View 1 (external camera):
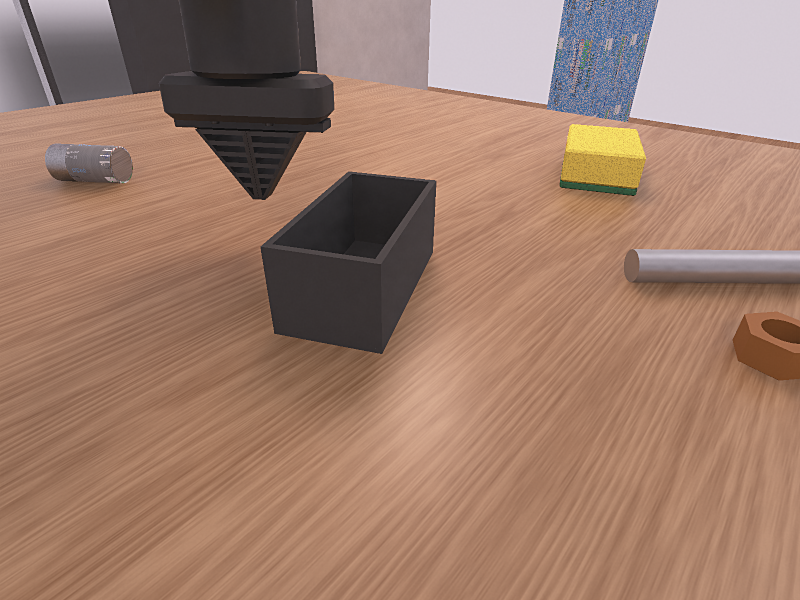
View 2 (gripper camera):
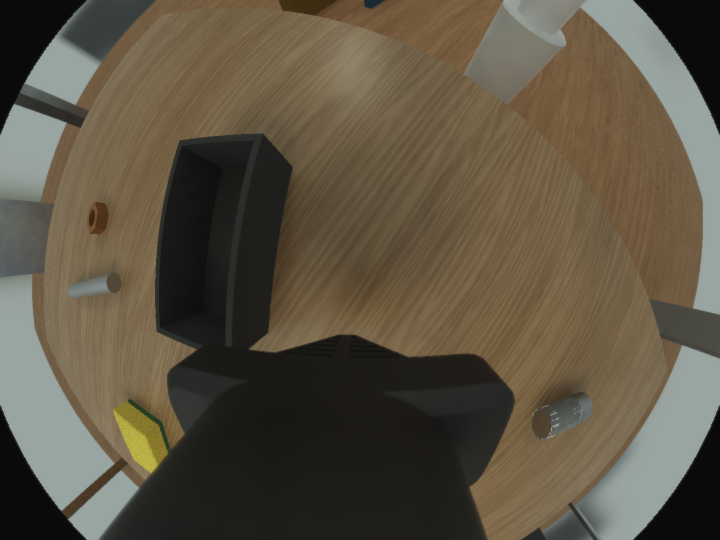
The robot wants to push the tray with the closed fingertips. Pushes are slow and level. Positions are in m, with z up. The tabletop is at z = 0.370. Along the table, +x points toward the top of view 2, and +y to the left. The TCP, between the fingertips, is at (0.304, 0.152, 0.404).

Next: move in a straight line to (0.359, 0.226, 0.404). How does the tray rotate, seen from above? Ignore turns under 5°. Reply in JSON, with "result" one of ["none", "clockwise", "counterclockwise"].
{"result": "none"}

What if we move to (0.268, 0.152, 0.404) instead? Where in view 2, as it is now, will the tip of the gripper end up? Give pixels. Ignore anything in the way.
(348, 400)

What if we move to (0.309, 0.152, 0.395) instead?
(348, 331)

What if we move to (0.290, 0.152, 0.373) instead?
(351, 347)

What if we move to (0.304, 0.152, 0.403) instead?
(347, 345)
